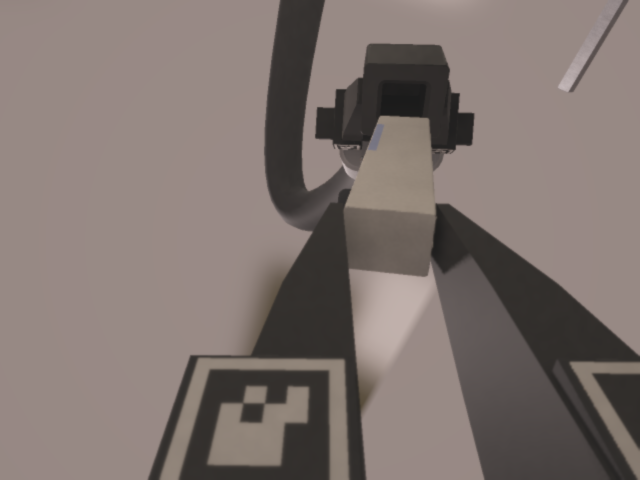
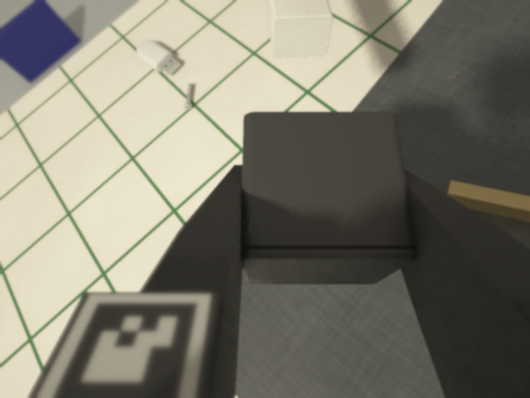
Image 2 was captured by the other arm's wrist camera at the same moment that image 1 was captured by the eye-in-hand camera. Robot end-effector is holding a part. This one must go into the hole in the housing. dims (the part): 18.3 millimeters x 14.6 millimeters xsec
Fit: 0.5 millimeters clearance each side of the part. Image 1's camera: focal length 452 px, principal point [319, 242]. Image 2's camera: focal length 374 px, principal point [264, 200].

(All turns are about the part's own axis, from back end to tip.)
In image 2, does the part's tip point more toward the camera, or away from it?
toward
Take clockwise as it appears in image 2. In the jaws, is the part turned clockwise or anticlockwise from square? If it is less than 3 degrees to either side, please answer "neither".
neither
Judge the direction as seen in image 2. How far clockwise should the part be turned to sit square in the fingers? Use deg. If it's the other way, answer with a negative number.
1
